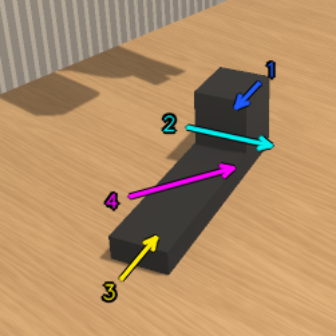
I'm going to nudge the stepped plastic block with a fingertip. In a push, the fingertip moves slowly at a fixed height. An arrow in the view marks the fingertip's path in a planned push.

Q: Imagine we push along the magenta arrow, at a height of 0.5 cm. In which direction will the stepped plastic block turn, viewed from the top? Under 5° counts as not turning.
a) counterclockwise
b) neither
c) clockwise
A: a
